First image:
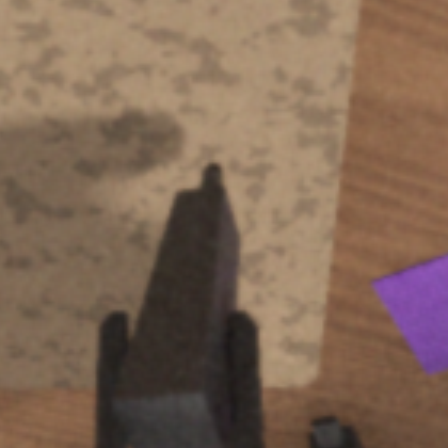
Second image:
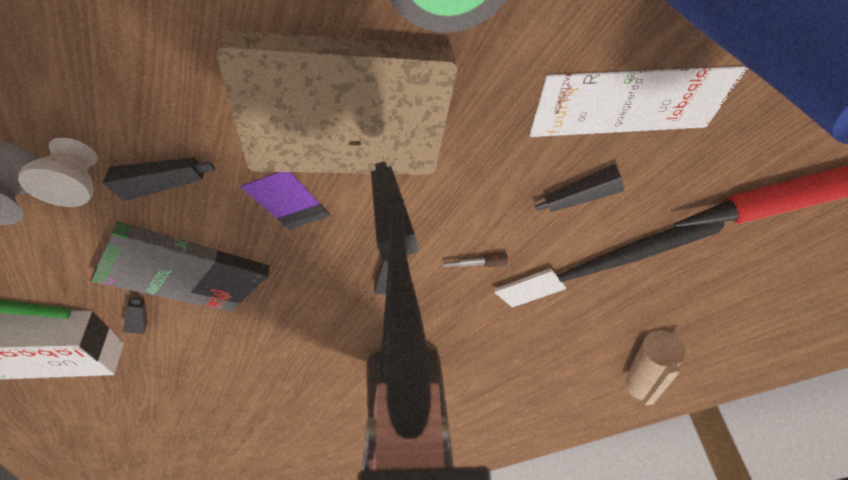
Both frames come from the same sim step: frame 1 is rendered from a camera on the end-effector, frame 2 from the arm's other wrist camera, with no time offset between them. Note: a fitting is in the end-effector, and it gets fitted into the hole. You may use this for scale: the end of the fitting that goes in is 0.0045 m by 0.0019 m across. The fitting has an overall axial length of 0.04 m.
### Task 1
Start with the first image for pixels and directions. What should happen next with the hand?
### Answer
Tilt the fitting's rear end 6.5° right and 5.3° away from the camera, pivoting on its tip. Twist it 15.1° clockwise, as seen from its rear end. Shift the fitting 9 mm away from the camera. Then guide it straight in.

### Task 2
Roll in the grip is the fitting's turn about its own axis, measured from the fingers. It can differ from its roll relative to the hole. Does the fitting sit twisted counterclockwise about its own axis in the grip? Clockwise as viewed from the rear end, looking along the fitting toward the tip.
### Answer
Yes
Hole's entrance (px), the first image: (213, 178)
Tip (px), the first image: (213, 182)
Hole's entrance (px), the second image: (355, 143)
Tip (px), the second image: (380, 164)
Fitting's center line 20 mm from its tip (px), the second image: (388, 201)
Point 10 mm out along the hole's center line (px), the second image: (355, 162)
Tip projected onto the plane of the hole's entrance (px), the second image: (379, 143)
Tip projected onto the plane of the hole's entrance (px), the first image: (211, 121)
